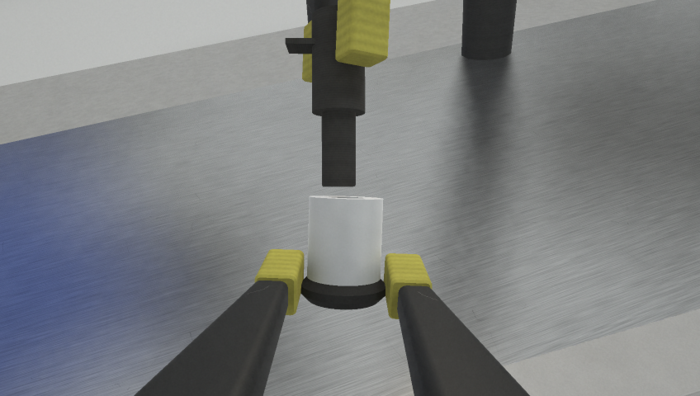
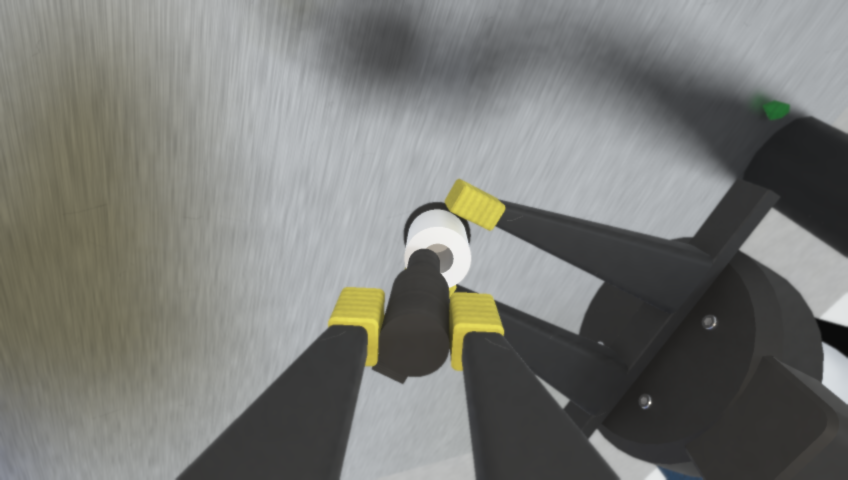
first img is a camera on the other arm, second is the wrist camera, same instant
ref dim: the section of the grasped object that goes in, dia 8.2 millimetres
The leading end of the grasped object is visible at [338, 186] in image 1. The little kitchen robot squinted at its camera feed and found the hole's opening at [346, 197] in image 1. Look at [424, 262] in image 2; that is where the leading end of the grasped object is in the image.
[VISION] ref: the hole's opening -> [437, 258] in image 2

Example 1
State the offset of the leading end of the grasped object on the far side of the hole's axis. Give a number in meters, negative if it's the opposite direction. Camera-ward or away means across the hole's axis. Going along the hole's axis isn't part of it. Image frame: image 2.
0.000

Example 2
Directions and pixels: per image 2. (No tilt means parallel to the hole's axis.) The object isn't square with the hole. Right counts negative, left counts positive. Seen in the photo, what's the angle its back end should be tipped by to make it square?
-1.7°

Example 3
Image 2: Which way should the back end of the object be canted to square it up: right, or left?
It should be canted right.
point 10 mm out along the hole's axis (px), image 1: [347, 154]
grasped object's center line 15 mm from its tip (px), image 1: [338, 124]
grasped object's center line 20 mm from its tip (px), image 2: [420, 296]
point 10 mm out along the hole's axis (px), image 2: [438, 272]
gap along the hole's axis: 0.002 m
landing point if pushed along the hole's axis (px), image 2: [424, 259]
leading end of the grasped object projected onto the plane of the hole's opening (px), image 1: [338, 196]

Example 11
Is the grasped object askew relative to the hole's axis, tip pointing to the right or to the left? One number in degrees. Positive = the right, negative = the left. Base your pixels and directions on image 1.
2.0

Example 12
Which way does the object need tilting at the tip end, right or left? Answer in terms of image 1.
Left
